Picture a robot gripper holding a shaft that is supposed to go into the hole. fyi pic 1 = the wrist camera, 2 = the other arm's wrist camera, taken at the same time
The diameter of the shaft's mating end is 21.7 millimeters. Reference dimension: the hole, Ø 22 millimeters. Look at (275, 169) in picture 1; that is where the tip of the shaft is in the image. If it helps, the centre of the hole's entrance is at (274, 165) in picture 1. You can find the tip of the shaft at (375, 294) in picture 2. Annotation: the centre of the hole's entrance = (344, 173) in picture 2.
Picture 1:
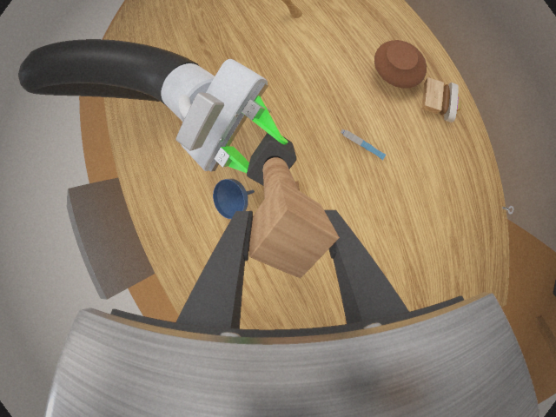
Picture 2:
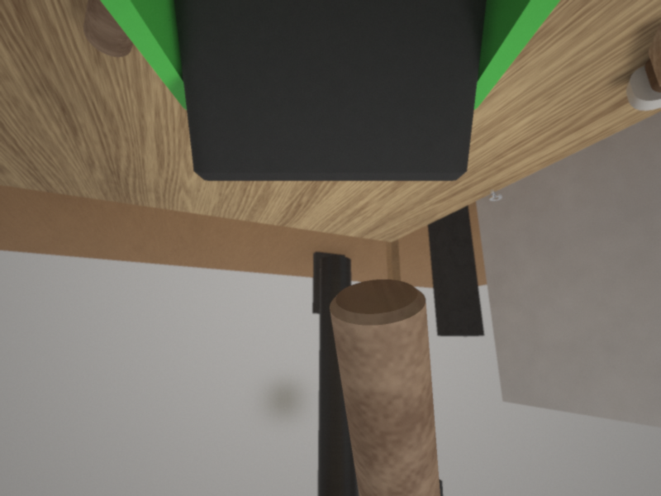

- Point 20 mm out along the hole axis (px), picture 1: (274, 174)
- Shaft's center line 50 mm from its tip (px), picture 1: (280, 191)
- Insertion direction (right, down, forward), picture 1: [-0.02, -0.58, 0.81]
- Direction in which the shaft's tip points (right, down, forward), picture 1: [-0.09, -0.47, 0.88]
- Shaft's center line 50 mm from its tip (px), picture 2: (395, 466)
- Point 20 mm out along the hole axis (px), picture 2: (343, 260)
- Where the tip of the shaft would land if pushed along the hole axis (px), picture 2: (381, 174)
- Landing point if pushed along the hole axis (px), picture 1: (275, 157)
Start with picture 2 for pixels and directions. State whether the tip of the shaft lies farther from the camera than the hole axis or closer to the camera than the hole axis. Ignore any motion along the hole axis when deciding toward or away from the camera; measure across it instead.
Closer
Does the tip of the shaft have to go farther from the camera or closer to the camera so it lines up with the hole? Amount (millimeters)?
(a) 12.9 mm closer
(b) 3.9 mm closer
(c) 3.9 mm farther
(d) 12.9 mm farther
c
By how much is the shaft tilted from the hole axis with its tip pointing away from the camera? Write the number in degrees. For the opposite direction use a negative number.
0
